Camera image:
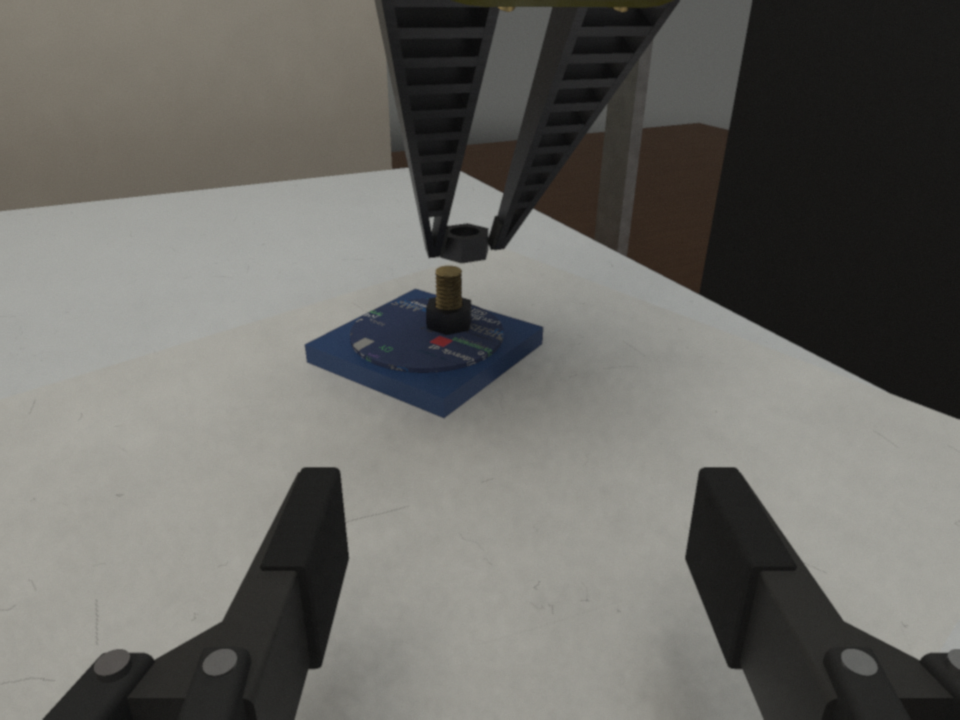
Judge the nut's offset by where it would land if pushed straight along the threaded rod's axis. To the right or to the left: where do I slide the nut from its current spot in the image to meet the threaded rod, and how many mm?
To the left, 7 mm
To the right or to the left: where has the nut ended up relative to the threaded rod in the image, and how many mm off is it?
To the right, 7 mm
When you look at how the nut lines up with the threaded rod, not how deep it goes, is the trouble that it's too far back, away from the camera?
No
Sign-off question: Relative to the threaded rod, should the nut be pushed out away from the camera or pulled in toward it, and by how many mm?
Out away from the camera, 3 mm
